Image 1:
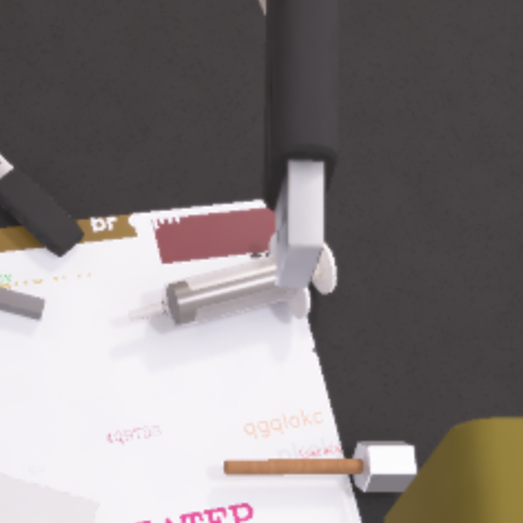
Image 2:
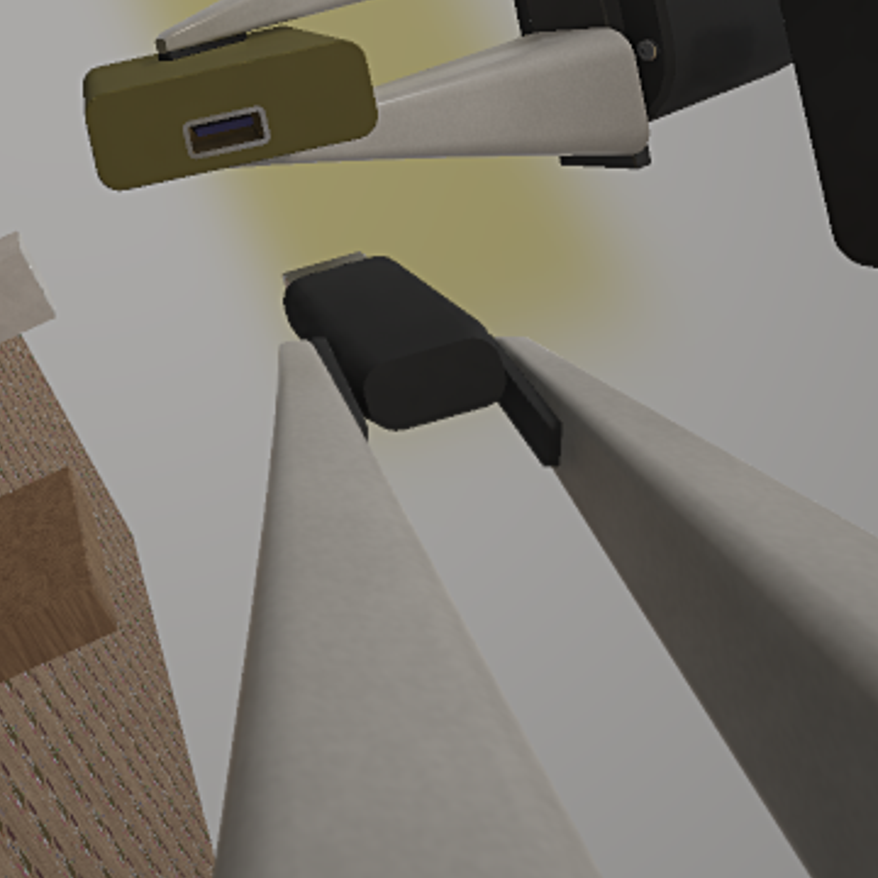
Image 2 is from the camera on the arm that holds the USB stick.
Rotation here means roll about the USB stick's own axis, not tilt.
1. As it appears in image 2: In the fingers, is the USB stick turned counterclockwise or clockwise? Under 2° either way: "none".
counterclockwise
